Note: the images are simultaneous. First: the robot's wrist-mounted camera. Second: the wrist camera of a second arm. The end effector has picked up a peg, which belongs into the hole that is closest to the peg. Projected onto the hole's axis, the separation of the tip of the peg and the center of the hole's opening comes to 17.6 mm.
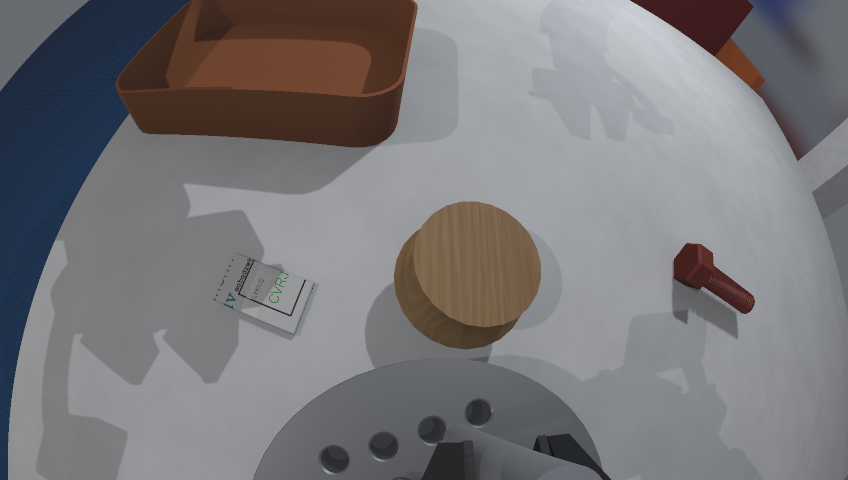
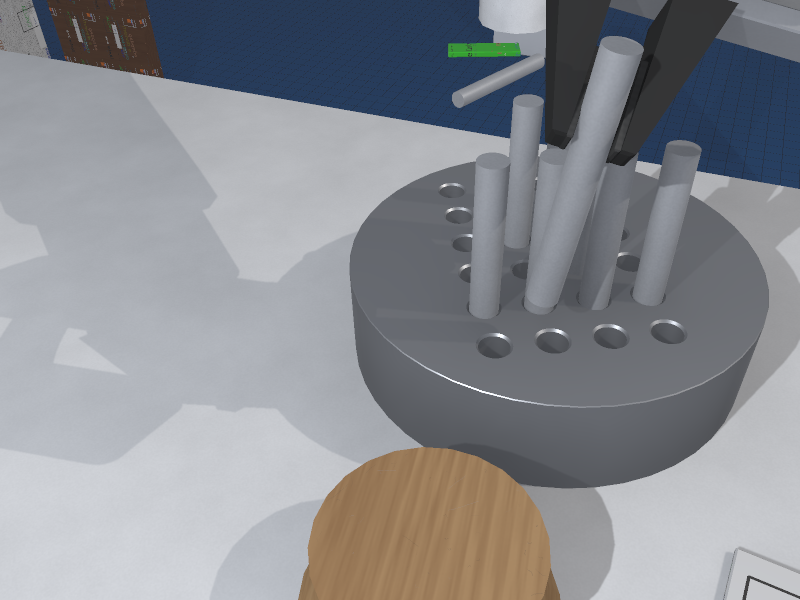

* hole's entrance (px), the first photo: [433, 430]
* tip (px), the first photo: [458, 438]
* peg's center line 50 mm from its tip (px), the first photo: [492, 463]
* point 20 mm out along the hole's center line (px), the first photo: [445, 438]
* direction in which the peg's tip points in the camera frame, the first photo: [-0.05, 0.46, 0.88]
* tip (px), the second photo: [542, 296]
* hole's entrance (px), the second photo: [552, 340]
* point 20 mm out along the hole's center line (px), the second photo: [559, 293]
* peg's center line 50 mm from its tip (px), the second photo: [584, 162]
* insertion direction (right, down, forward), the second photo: [0.02, 0.77, 0.64]
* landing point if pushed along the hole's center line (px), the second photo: [537, 337]
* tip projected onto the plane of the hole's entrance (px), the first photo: [446, 432]
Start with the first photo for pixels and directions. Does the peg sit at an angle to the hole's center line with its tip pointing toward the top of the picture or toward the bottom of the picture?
down
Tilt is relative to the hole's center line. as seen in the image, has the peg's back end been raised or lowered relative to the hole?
it's been raised.
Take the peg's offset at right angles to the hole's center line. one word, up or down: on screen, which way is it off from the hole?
down
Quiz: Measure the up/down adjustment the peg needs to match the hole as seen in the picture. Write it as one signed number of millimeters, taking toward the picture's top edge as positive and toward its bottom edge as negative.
+1 mm
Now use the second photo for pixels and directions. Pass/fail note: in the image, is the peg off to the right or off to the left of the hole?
Off to the left
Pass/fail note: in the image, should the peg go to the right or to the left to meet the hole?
To the right
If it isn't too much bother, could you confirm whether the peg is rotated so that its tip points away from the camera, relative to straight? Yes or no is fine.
Yes
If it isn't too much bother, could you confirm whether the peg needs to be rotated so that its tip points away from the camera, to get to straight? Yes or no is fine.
No
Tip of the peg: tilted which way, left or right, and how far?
8° to the left
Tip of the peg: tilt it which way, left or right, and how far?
8° to the right
